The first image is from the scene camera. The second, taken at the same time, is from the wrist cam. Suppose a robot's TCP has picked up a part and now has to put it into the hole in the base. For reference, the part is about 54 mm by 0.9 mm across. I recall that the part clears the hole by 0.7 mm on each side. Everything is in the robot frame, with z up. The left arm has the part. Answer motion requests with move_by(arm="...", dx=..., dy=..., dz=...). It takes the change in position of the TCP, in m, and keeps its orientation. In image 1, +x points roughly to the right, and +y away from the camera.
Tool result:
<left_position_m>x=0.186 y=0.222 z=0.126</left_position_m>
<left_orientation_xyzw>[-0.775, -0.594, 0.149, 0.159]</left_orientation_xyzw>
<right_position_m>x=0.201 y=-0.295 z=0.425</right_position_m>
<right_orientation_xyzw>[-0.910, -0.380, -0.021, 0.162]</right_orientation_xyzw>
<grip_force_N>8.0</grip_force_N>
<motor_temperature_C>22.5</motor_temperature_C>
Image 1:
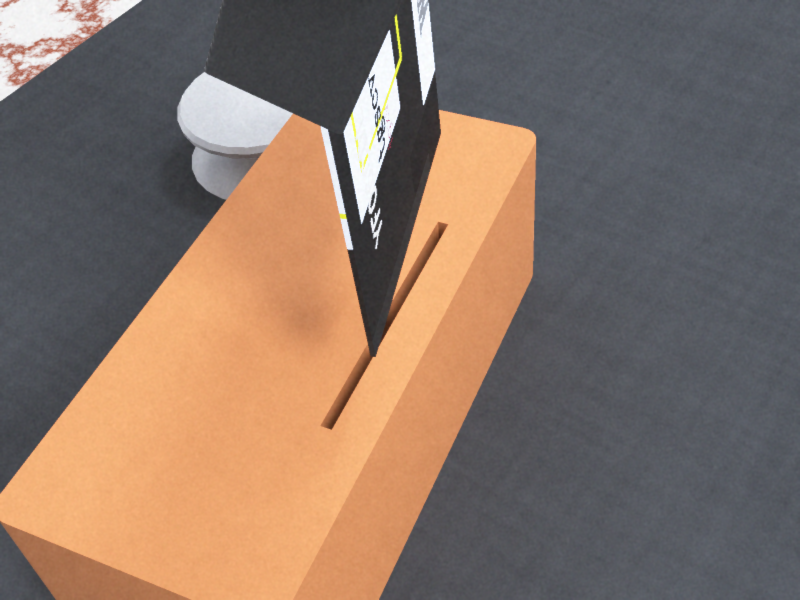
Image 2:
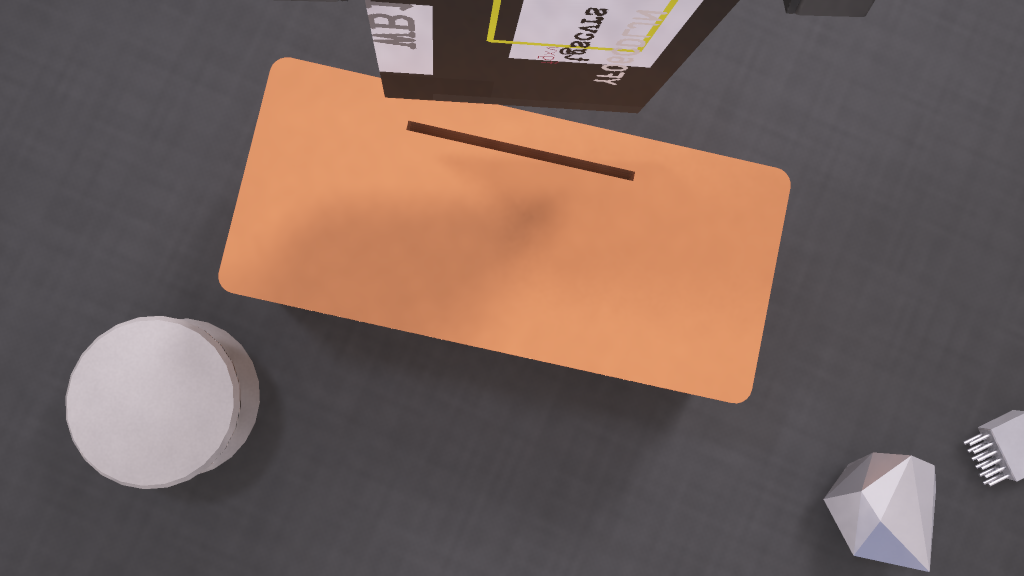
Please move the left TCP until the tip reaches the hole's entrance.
move_by(arm="left", dx=-0.005, dy=-0.001, dz=-0.020)
